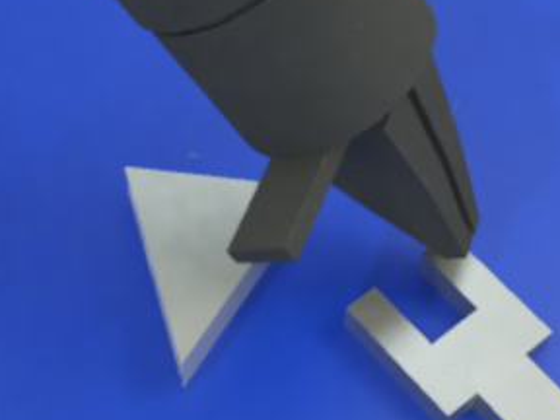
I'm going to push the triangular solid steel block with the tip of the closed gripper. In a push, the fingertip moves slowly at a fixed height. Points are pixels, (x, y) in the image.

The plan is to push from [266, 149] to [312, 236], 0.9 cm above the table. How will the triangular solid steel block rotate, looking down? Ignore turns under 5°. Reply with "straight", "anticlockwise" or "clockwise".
clockwise
